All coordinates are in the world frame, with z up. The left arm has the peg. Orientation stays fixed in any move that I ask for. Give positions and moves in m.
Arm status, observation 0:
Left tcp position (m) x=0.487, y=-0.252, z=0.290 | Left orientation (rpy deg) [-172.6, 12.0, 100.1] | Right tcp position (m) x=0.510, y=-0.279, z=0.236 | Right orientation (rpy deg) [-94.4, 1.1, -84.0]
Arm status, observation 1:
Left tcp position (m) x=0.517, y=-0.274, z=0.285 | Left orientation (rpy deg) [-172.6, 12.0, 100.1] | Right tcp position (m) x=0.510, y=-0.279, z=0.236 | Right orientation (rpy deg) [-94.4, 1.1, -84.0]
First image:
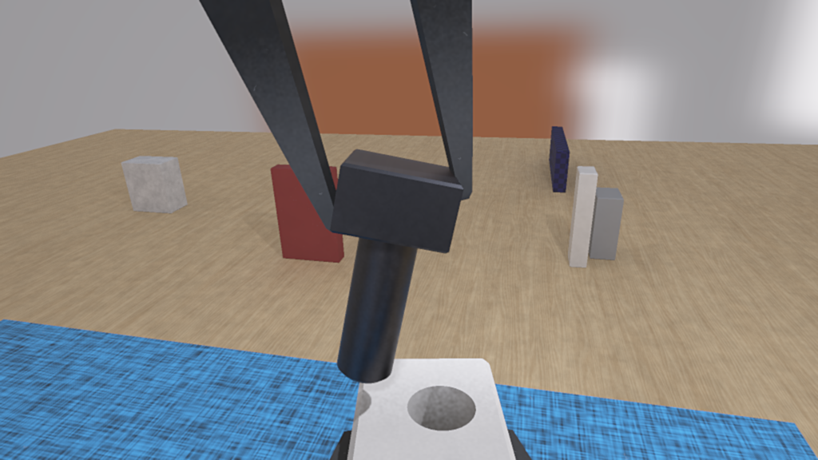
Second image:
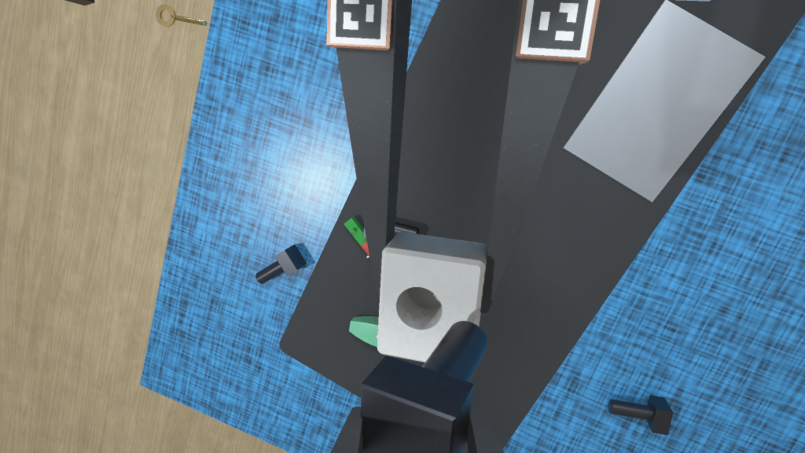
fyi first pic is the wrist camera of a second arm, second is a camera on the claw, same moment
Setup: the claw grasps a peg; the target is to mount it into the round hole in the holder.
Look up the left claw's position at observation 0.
x=0.487, y=-0.252, z=0.290
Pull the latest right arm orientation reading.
[-94.4, 1.1, -84.0]
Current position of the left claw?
x=0.517, y=-0.274, z=0.285
